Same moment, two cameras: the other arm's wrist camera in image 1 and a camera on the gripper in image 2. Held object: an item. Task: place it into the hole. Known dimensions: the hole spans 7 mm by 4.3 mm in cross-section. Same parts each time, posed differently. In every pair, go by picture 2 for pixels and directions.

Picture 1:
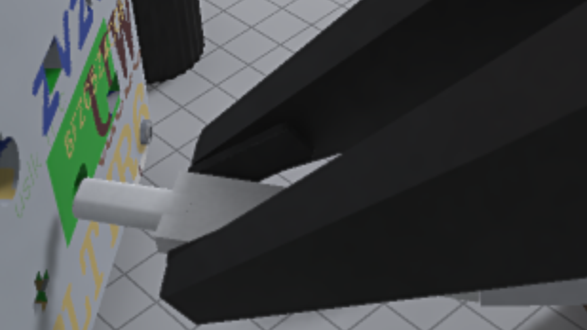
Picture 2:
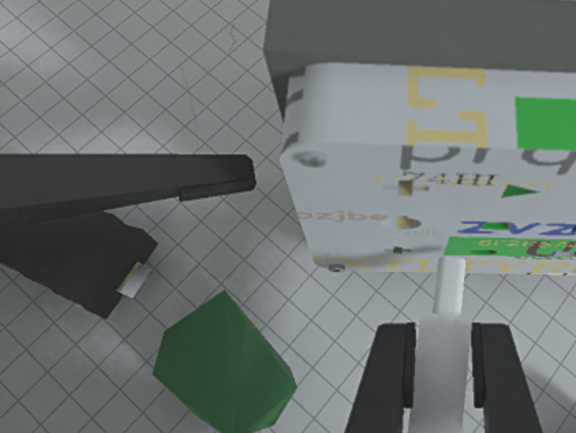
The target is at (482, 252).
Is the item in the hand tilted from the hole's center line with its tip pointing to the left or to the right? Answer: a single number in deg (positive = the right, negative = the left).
6
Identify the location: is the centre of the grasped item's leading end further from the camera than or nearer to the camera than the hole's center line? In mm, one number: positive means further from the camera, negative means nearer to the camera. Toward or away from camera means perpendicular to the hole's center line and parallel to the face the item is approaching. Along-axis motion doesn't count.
-6.4
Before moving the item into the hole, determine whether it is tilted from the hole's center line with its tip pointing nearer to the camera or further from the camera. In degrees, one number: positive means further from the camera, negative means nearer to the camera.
1
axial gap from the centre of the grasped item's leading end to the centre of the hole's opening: 3.1 mm

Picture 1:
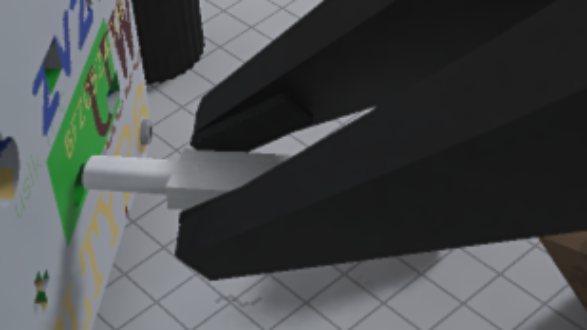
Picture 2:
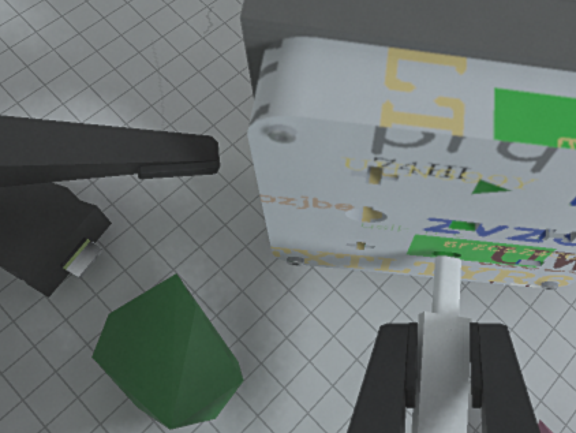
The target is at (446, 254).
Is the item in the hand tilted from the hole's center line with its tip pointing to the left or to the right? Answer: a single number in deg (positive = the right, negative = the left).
0
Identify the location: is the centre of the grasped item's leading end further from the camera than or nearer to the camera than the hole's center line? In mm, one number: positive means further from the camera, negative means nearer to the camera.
-2.6
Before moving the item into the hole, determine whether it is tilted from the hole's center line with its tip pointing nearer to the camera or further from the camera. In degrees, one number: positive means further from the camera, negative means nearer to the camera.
0
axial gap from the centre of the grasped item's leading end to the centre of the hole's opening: 1.7 mm

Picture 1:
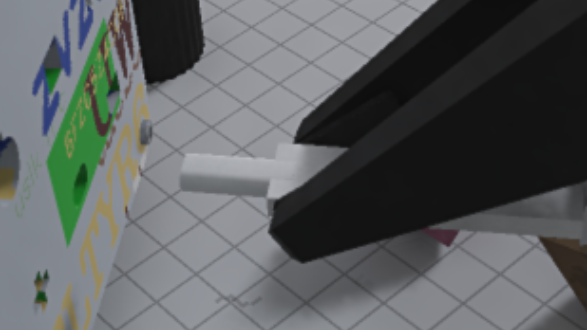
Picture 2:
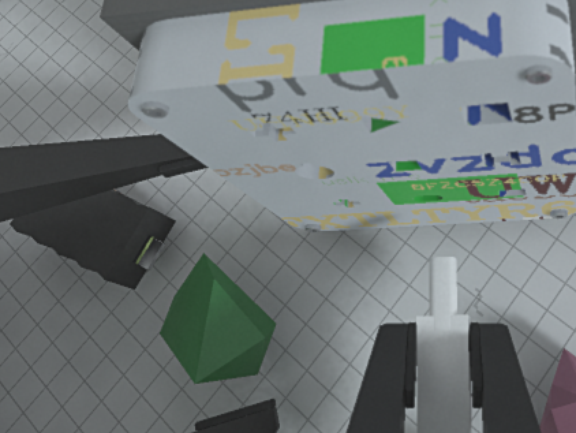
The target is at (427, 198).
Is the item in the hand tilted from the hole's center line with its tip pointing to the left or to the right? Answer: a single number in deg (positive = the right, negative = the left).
0
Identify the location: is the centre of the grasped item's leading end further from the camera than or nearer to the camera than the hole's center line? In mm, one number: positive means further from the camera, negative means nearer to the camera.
-1.0
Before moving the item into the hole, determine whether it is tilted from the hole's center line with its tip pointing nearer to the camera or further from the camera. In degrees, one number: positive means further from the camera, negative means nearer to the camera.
-1
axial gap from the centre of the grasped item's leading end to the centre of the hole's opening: 14.2 mm

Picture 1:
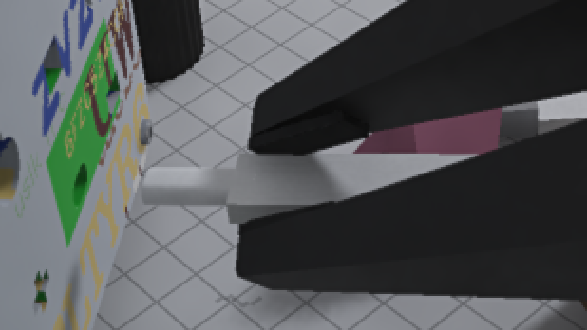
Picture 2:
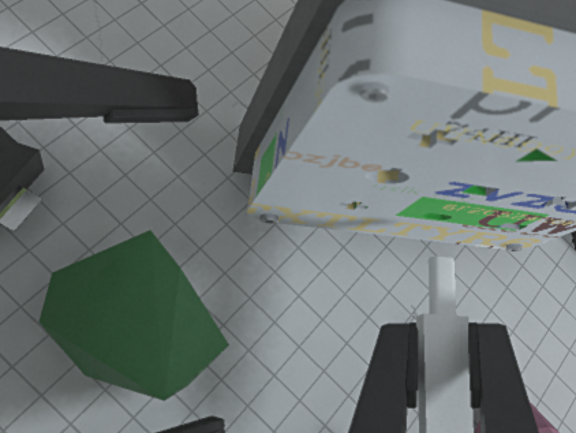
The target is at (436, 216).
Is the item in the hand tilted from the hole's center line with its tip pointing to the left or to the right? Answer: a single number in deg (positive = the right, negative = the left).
-3
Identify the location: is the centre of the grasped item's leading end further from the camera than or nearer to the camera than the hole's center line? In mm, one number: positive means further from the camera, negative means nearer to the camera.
1.7
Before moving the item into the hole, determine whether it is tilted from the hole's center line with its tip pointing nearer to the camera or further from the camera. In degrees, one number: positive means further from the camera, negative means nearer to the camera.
3
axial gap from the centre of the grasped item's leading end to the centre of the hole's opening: 9.1 mm
